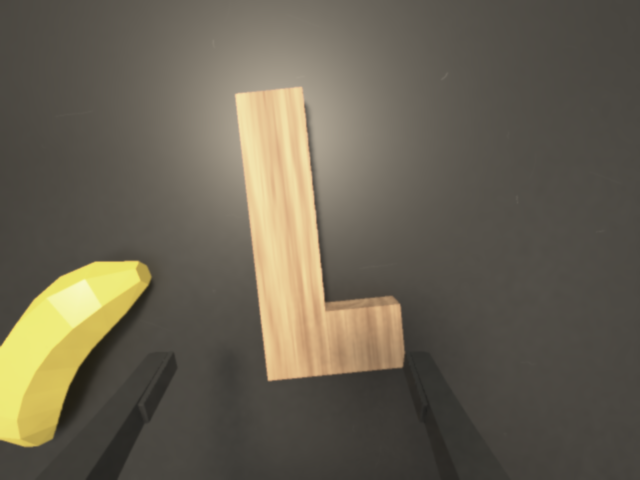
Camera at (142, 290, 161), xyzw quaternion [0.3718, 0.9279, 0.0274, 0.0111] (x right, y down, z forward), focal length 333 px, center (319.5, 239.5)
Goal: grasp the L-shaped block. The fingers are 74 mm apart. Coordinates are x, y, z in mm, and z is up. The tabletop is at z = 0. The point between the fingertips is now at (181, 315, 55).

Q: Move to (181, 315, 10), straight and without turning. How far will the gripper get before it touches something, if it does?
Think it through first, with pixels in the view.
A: Path of the gripper's tip: (289, 358) to (298, 318)
Height above the table: 55 mm to 10 mm
After 39 mm, a finger hits the L-shaped block at (383, 328).
Answer: About 39 mm

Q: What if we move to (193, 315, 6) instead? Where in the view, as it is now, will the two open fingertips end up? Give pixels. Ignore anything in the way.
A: (201, 334) and (358, 333)

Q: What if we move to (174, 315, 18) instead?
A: (223, 313) and (393, 313)

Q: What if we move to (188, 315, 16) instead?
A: (202, 333) and (369, 333)
